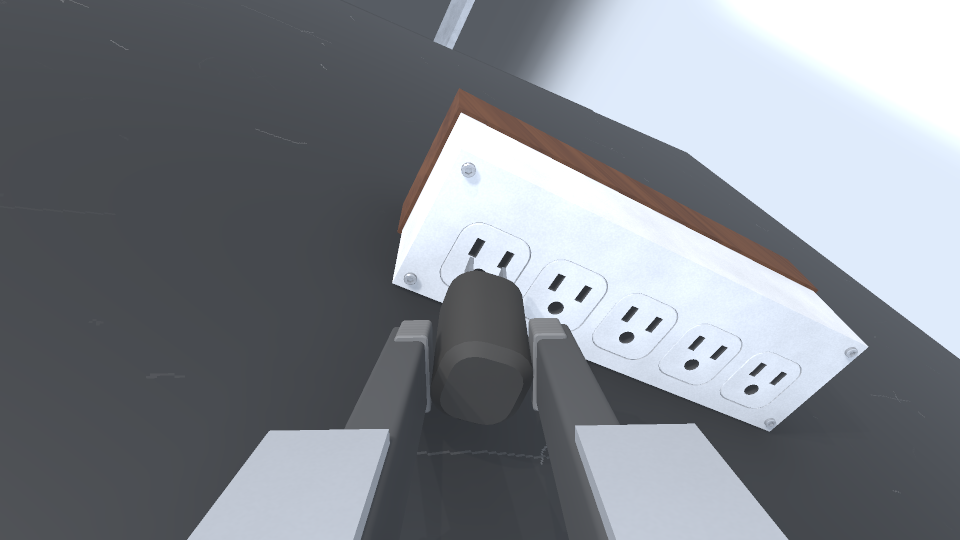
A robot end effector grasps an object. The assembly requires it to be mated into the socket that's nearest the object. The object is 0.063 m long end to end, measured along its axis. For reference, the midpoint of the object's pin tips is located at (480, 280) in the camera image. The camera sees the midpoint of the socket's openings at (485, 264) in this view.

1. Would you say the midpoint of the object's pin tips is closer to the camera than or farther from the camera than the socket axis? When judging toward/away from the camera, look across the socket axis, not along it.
Farther
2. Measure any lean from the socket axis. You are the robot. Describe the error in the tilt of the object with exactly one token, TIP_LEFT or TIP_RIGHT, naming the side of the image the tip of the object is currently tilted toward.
TIP_RIGHT
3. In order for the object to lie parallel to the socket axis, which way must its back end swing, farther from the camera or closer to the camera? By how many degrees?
Farther, 4.4 deg
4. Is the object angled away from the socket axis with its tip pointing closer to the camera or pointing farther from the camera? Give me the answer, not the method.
Farther
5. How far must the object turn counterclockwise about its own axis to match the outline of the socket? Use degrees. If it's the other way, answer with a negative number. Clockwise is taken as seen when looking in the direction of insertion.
-7.7
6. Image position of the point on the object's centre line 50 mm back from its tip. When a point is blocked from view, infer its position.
(481, 363)
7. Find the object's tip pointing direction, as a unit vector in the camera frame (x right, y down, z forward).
[0.00, -0.47, 0.88]
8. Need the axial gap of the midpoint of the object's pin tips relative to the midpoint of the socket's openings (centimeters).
0.80 cm
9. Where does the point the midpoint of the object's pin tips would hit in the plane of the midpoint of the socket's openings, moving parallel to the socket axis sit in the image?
(479, 268)
